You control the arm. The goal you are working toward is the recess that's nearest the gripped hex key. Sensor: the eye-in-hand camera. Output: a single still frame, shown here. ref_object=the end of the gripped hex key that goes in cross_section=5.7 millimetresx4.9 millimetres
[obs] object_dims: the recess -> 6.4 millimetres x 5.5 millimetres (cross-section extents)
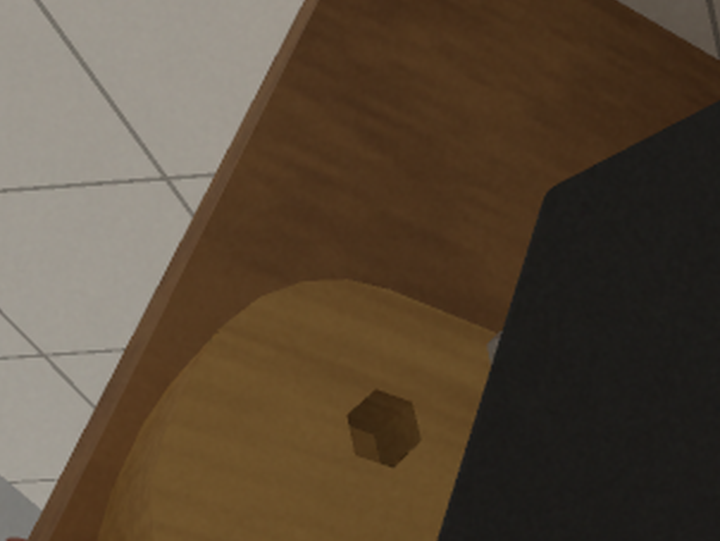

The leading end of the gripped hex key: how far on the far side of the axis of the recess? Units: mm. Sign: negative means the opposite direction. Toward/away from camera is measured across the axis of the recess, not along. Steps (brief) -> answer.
Tip at (510, 362), recess at (384, 427)
Gap along the axis ≈ 11.1 mm
Pushed straight in, it lands at (440, 419)
Its miss has a component of 49.1 px away from the camera
Scale that way ≈ 11.69 px/mm
Offset = 49.1 / 11.69 = 4.2 mm
=> +4.2

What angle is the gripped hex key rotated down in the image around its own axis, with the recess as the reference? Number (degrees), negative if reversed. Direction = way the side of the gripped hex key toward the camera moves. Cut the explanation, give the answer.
-2

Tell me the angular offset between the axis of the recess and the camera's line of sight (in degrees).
32 degrees

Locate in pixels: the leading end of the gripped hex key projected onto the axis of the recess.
(454, 368)
